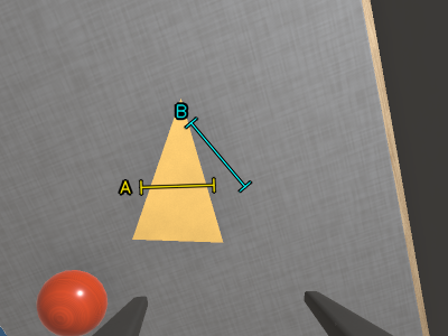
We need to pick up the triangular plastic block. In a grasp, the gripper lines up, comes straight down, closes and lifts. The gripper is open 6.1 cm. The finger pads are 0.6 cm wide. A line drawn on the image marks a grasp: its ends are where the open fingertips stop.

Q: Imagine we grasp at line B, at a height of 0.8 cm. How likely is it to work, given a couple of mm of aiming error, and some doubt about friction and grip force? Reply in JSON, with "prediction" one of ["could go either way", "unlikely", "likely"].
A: {"prediction": "unlikely"}
